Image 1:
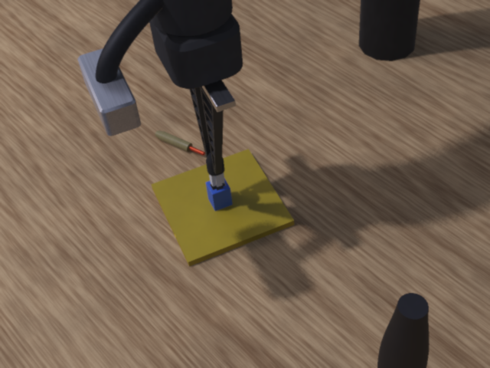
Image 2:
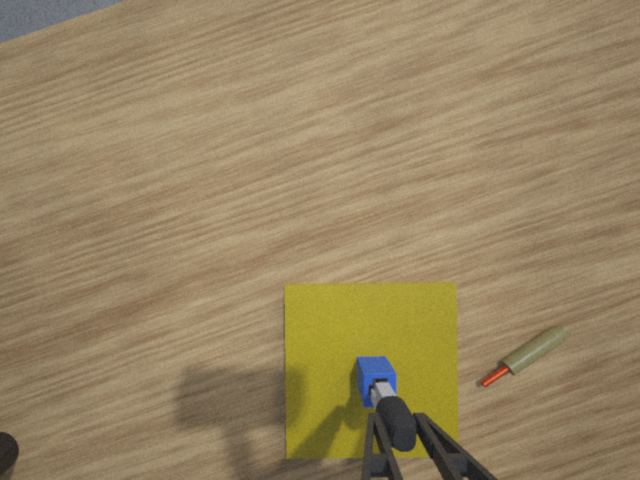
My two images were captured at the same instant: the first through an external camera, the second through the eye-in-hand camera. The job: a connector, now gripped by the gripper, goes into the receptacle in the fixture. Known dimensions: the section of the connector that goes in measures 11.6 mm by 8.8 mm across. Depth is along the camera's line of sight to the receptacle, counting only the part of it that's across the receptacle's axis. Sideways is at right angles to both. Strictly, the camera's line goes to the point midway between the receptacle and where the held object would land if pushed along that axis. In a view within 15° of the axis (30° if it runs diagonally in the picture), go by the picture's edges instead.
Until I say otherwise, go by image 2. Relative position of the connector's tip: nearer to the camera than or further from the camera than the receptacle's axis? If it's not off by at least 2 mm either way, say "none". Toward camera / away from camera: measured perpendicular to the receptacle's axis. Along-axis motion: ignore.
none
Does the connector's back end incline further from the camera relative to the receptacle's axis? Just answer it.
Yes
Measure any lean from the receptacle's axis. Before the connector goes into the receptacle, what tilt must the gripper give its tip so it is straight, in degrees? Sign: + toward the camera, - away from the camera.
-2°
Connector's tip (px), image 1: (217, 182)
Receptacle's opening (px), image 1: (217, 184)
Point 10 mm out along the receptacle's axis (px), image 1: (216, 177)
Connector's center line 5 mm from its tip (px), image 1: (217, 178)
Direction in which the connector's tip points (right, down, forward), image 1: [0.06, 0.70, 0.71]
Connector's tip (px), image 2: (381, 393)
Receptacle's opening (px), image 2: (380, 390)
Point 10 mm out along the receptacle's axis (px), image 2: (384, 400)
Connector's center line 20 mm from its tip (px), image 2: (394, 418)
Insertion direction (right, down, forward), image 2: [0.00, 0.00, 1.00]
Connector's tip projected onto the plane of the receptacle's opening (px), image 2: (380, 390)
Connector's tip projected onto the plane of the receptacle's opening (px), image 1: (217, 184)
